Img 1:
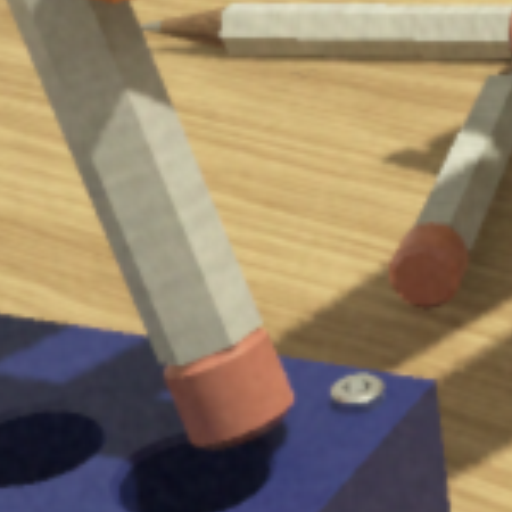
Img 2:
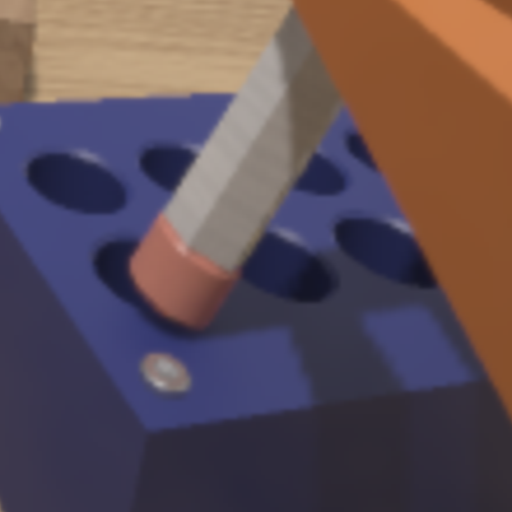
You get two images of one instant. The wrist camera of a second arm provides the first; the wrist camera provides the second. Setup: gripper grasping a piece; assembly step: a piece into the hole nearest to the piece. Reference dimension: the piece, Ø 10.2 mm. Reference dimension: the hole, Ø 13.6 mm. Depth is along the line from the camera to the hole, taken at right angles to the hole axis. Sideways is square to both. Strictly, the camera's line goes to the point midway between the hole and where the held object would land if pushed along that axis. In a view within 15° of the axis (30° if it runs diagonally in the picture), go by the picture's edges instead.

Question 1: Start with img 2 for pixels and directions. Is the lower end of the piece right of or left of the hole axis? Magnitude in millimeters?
2 mm right

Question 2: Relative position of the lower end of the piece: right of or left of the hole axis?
Right

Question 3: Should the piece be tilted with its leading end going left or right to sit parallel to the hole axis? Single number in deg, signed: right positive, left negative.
17.8

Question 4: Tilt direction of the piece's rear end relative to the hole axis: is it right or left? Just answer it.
Right

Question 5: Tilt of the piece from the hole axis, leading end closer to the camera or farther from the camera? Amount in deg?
9.6° closer

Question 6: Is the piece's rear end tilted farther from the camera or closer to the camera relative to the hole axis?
Farther

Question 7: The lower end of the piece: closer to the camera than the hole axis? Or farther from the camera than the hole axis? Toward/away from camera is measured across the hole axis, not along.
Closer

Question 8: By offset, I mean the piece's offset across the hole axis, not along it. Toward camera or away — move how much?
6 mm away from the camera.

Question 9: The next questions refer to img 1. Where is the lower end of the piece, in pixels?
[246, 428]

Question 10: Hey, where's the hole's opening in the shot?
[193, 473]

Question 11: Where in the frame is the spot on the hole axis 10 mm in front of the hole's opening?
[176, 376]

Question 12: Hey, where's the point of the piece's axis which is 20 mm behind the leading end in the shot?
[163, 229]

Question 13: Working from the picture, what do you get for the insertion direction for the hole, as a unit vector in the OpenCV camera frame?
[0.09, 0.93, 0.37]

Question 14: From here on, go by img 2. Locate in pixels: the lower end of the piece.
[165, 298]

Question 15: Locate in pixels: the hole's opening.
[151, 272]

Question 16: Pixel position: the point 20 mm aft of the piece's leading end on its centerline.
[254, 157]

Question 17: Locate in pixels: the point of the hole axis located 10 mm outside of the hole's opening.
[166, 199]

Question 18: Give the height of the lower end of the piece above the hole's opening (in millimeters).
2

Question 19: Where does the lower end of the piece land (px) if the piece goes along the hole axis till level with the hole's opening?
[162, 309]

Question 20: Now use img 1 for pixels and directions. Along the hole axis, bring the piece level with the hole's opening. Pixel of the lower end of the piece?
[249, 443]

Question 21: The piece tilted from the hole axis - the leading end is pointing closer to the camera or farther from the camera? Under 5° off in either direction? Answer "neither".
Closer

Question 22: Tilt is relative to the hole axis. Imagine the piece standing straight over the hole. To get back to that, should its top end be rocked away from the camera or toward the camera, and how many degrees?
Toward the camera, 15.6 degrees.

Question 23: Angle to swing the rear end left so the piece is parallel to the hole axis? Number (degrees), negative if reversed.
-12.8
